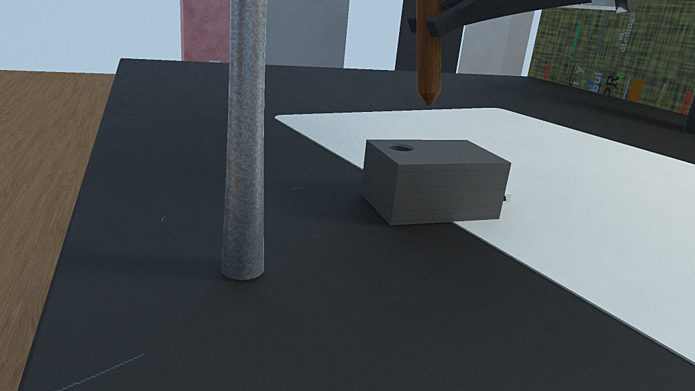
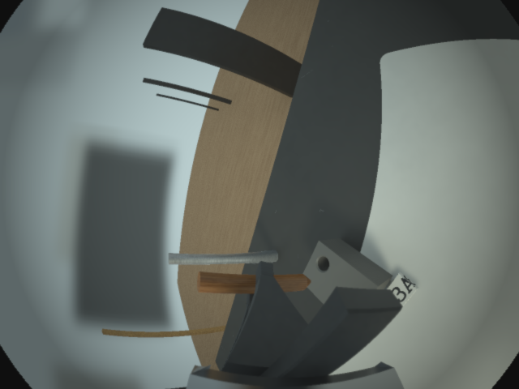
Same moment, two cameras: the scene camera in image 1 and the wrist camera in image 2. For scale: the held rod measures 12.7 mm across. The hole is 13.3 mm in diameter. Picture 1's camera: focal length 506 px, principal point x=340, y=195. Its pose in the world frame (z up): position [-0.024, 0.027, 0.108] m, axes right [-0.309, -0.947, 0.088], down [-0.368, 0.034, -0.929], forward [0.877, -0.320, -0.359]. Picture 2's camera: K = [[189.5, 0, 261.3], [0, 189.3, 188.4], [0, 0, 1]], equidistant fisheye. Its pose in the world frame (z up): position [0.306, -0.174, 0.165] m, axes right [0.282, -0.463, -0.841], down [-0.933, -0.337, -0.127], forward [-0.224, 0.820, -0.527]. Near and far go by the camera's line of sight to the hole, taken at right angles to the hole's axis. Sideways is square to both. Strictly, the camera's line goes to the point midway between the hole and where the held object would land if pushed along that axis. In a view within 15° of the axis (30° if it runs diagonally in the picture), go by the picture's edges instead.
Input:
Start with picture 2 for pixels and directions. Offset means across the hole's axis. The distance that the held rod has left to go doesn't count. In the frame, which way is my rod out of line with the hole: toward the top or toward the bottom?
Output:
bottom
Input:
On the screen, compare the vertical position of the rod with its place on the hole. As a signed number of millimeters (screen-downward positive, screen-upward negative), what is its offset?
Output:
+11.6 mm
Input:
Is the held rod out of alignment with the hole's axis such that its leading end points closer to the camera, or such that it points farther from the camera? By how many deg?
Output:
closer, 5°
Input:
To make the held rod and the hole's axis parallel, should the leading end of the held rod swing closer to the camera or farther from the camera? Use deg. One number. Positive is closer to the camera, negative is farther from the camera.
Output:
-5
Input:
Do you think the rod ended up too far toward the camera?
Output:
Yes
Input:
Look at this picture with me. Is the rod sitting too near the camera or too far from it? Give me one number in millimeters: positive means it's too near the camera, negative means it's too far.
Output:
+5.2 mm
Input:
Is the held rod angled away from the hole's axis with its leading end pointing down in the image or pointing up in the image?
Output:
down
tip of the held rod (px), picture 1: x=429, y=104
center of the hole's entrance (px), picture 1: x=400, y=147
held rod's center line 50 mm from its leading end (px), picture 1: x=428, y=8
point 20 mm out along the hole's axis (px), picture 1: x=404, y=112
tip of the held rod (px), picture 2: x=309, y=281
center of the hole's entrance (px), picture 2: x=322, y=264
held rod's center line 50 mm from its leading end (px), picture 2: x=247, y=284
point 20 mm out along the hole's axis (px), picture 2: x=306, y=267
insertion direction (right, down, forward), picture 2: [0.84, 0.13, 0.53]
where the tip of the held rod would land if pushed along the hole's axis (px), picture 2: x=329, y=275
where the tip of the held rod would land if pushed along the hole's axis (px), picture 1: x=422, y=148
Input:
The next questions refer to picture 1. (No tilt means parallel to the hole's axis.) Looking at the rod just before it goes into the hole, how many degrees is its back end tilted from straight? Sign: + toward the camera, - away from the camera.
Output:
+3°
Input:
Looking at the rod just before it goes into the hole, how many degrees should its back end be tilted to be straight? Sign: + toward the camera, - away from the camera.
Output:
-3°
